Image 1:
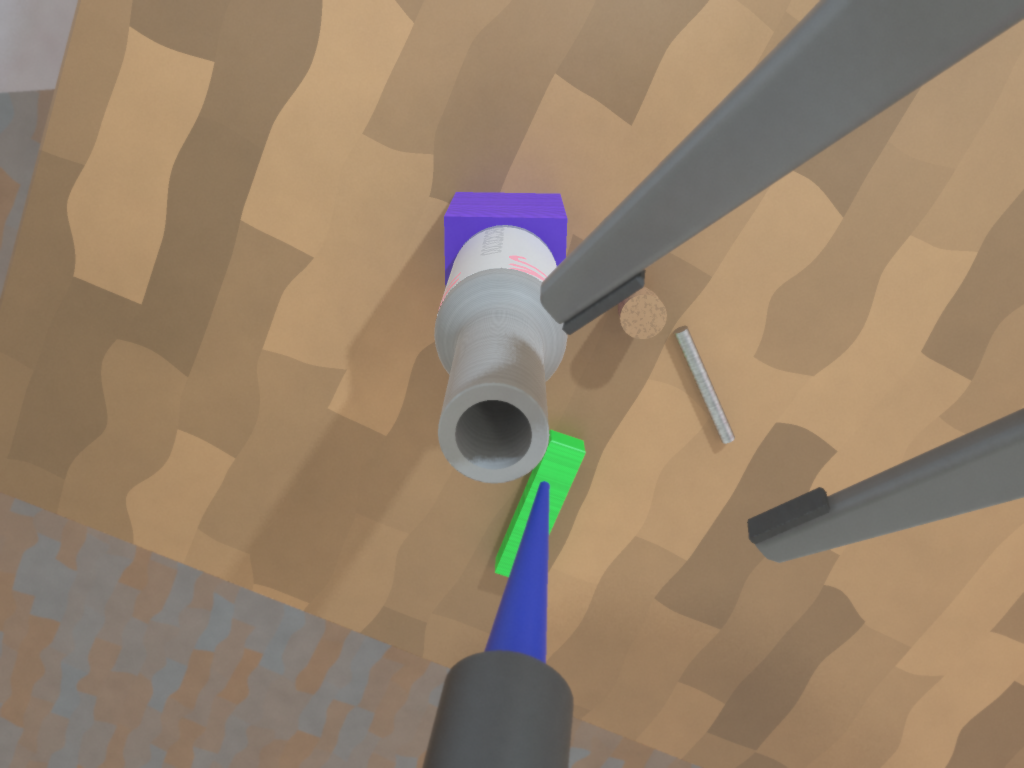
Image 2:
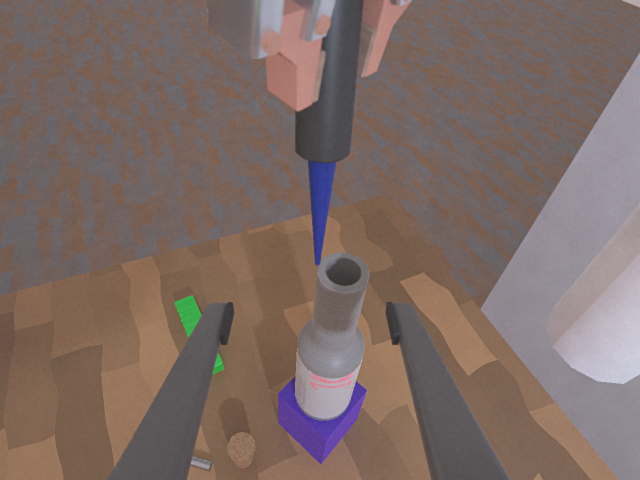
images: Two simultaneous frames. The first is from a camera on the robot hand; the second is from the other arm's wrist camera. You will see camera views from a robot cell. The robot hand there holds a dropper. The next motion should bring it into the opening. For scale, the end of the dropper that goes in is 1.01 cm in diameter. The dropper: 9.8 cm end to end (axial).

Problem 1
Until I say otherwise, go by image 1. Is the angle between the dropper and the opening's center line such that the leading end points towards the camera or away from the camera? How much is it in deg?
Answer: towards, 8°
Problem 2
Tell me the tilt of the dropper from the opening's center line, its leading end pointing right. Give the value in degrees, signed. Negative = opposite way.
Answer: 7
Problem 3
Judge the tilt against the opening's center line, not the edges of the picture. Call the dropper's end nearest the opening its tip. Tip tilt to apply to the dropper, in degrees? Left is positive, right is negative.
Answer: +7°
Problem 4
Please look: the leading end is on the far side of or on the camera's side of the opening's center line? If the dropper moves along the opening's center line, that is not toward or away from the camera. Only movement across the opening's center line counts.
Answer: far side
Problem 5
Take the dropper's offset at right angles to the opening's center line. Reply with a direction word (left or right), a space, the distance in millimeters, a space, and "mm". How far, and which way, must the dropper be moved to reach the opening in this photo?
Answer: left 9.9 mm
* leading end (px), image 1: (544, 485)
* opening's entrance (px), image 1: (493, 435)
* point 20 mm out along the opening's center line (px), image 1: (489, 485)
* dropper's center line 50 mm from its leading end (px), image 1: (506, 706)
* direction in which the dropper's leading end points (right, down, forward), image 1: [0.14, -0.49, 0.86]
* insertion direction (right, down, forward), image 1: [0.01, -0.37, 0.93]
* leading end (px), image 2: (317, 263)
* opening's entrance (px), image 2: (343, 271)
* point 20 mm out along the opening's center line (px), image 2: (348, 238)
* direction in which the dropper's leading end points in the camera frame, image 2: [-0.03, 0.80, 0.60]
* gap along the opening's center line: 8.2 mm
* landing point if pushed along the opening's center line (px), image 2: (316, 276)
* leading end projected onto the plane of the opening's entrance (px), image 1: (543, 465)
